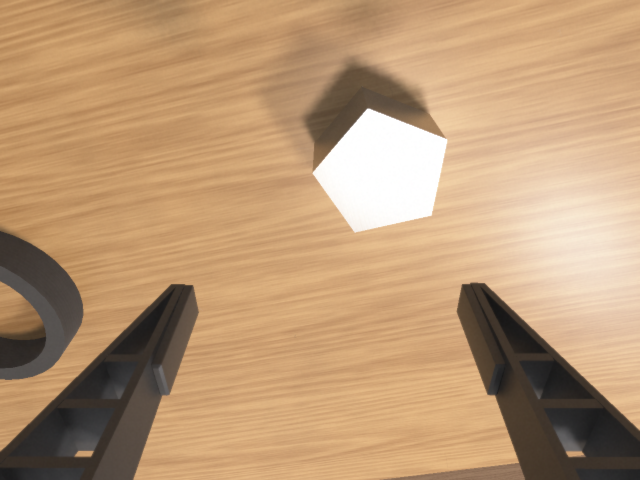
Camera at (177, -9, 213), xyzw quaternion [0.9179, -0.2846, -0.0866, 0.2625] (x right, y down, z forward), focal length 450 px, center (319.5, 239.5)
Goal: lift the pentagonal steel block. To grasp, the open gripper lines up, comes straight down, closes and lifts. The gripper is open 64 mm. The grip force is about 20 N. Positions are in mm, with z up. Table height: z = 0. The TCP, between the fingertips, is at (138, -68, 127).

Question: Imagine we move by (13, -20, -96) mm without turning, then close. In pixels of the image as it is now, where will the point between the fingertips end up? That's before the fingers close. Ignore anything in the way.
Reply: (377, 173)

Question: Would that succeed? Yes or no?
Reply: Yes

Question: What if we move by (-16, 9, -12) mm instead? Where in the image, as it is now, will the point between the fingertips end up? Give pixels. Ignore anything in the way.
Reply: (258, 273)
